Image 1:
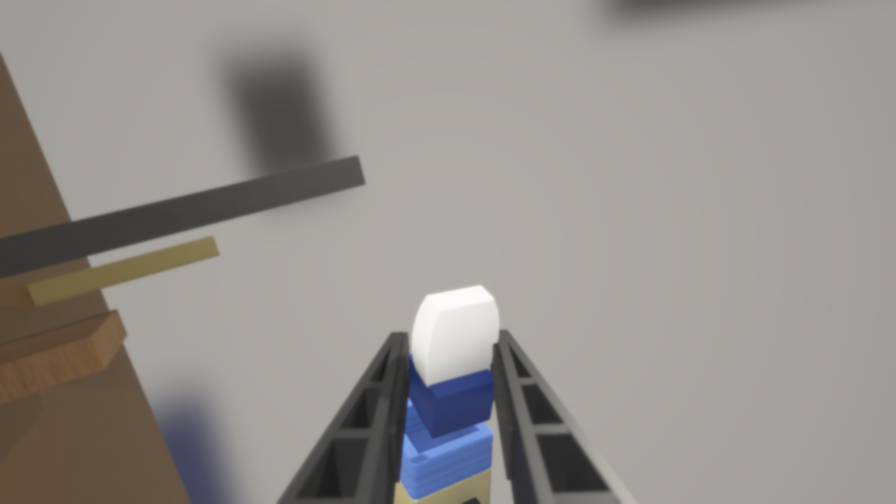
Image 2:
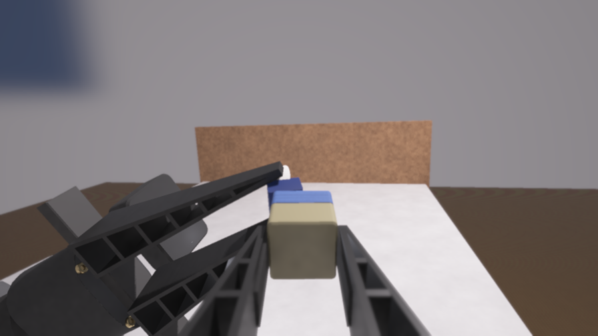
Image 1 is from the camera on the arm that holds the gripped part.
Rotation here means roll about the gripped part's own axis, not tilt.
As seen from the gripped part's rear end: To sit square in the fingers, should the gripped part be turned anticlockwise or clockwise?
Clockwise

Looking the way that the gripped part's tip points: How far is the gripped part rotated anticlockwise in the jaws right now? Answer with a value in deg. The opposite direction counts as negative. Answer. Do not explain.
+26

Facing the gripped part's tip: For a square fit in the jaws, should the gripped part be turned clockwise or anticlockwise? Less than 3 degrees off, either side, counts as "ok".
Anticlockwise
